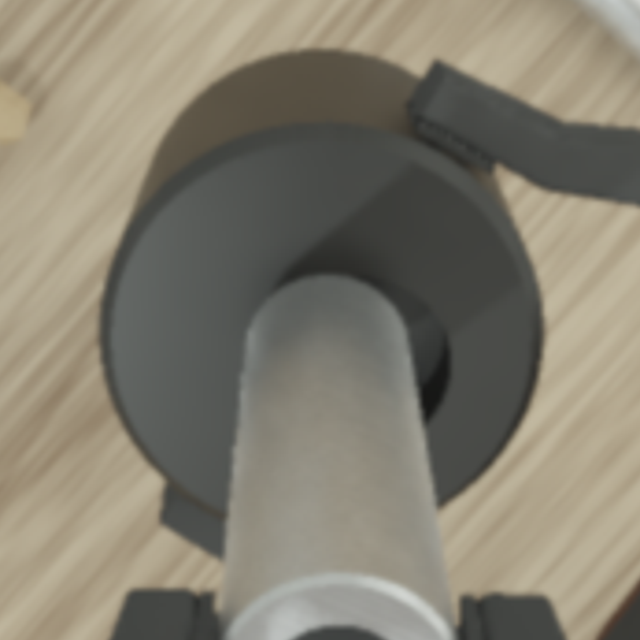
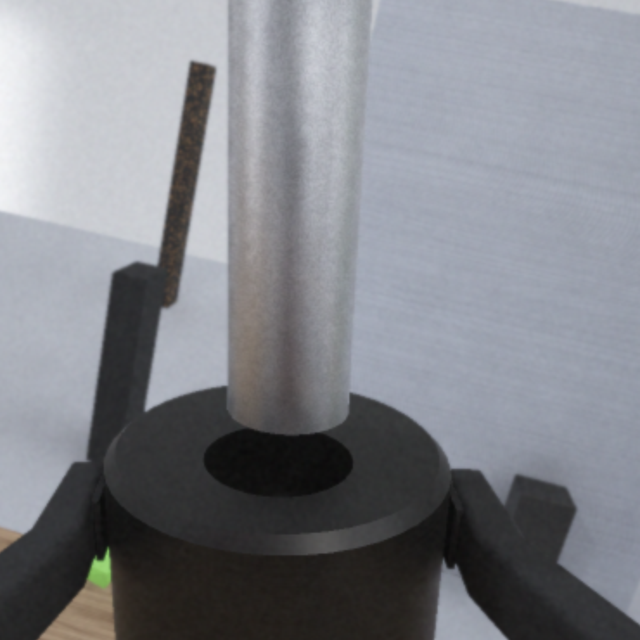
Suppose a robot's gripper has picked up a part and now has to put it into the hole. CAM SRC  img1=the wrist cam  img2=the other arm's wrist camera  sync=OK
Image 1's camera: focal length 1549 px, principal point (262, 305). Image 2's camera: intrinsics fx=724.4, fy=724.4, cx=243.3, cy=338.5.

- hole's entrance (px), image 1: (357, 366)
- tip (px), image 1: (326, 352)
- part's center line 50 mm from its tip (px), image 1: (331, 498)
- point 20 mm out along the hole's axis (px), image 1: (360, 416)
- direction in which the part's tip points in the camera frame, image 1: [0.03, -0.33, 0.94]
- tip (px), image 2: (287, 407)
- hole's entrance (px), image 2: (278, 457)
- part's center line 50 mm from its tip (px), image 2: (295, 164)
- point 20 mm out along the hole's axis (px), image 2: (279, 366)
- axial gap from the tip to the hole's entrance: 8 mm
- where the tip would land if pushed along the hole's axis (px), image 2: (287, 442)
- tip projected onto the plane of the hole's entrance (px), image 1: (326, 334)
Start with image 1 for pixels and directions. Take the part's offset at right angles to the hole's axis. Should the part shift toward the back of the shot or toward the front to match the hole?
Toward the back
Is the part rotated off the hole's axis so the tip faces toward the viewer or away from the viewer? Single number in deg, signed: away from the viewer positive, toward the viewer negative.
0
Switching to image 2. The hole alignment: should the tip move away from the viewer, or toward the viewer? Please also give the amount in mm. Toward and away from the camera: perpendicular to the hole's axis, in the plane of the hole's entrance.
toward, 7 mm
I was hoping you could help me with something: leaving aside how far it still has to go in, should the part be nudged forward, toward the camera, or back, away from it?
forward
